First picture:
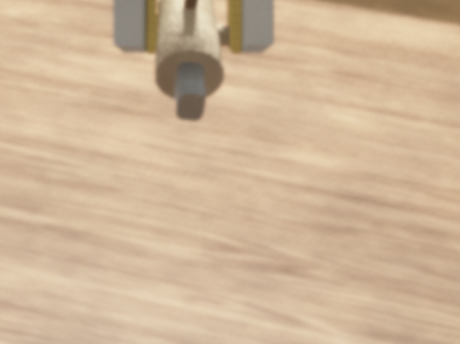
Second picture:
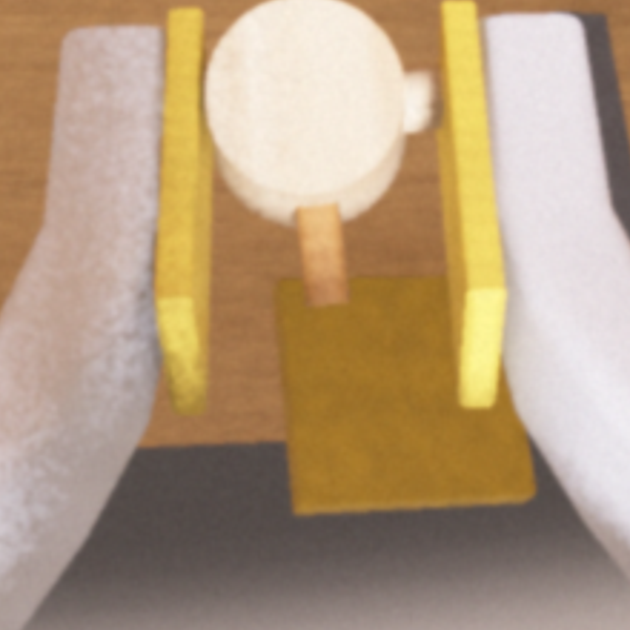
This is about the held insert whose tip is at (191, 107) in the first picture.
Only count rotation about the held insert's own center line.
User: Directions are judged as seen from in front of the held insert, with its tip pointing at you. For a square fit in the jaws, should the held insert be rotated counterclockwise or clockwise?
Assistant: counterclockwise
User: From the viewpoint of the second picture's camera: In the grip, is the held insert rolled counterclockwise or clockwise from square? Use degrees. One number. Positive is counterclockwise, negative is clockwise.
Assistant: 5
